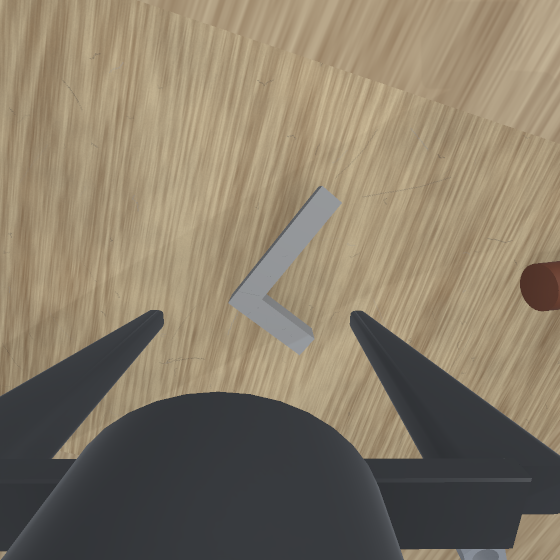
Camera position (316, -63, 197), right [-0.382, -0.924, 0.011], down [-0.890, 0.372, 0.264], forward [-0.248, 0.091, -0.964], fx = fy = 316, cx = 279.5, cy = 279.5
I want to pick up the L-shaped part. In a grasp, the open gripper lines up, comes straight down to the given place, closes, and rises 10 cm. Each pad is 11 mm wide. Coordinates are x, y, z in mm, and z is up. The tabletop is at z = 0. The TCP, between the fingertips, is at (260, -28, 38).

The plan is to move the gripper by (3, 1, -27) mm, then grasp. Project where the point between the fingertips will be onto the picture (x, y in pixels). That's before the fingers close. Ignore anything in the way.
(256, 298)

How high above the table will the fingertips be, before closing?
11 mm

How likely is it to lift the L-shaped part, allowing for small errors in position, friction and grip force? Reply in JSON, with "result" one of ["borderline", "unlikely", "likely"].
{"result": "borderline"}

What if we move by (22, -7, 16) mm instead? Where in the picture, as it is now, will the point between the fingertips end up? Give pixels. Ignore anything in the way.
(250, 285)

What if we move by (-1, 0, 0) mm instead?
(257, 319)

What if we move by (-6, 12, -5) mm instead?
(242, 332)

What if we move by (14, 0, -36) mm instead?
(251, 277)

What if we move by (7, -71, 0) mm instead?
(378, 256)

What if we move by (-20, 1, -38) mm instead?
(271, 323)

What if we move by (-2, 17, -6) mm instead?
(231, 329)
